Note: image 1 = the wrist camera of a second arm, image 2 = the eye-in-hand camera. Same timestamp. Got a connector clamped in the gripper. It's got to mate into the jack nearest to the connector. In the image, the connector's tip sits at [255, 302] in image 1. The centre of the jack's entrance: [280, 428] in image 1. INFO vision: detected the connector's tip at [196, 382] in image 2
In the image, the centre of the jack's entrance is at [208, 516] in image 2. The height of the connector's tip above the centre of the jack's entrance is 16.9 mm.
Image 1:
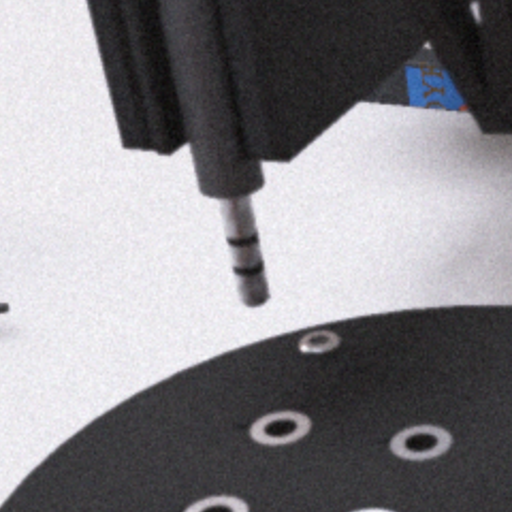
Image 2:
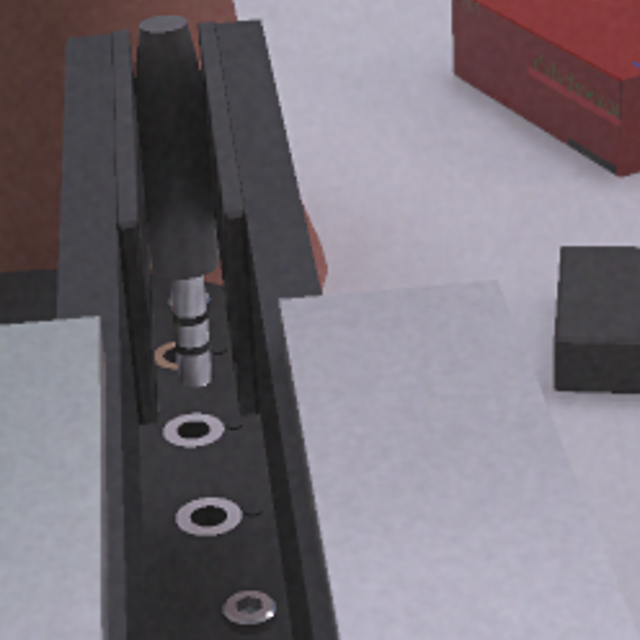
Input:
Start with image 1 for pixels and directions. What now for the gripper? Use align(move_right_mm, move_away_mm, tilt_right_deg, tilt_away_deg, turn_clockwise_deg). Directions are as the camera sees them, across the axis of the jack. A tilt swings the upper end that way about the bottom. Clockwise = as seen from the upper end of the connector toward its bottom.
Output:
align(-0.1, 0.0, 0, 0, 0)
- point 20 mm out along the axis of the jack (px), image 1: [250, 278]
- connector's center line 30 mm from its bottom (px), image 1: [201, 34]
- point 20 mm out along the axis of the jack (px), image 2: [194, 357]
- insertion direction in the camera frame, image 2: [0.10, 0.87, 0.48]
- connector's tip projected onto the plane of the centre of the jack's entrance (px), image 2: [208, 517]
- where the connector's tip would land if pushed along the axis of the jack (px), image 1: [281, 428]
